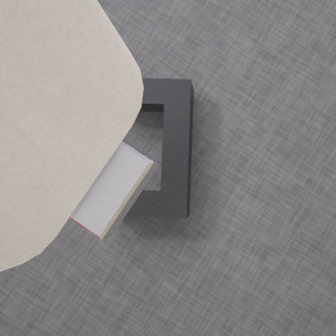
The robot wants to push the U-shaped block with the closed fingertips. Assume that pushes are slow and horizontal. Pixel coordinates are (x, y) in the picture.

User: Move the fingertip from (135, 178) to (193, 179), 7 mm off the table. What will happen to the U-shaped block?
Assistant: It slides, and turns counterclockwise by about 25° (seen from above).
